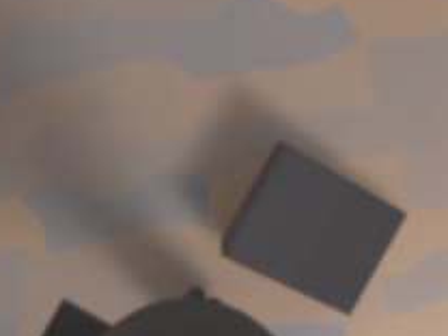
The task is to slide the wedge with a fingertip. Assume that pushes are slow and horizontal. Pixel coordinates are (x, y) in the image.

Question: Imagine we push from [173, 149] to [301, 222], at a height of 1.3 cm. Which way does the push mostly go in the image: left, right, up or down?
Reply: right

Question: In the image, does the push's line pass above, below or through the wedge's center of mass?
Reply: Through it

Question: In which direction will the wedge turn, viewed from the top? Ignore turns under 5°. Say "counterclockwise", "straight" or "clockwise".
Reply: straight
